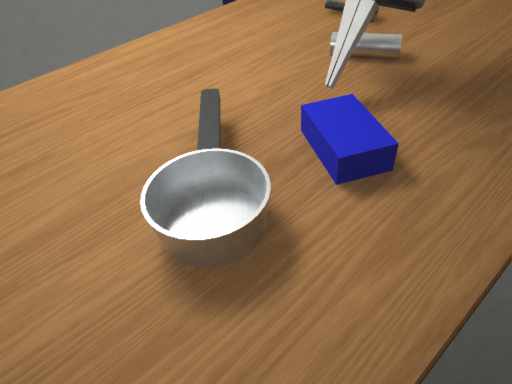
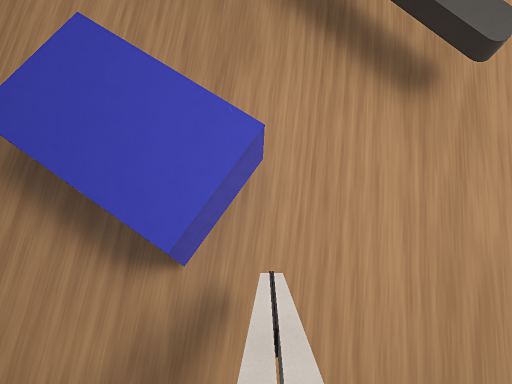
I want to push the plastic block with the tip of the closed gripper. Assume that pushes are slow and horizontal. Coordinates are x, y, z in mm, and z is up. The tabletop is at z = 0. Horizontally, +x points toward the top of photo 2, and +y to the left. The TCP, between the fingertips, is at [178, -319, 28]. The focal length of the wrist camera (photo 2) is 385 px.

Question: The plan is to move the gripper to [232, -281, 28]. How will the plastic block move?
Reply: It slides, and turns counterclockwise by about 10° (seen from above).

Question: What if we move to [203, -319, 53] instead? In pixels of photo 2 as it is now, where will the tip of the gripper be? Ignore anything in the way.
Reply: [273, 201]

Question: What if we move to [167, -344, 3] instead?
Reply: [326, 313]

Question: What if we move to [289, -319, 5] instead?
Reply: [266, 70]
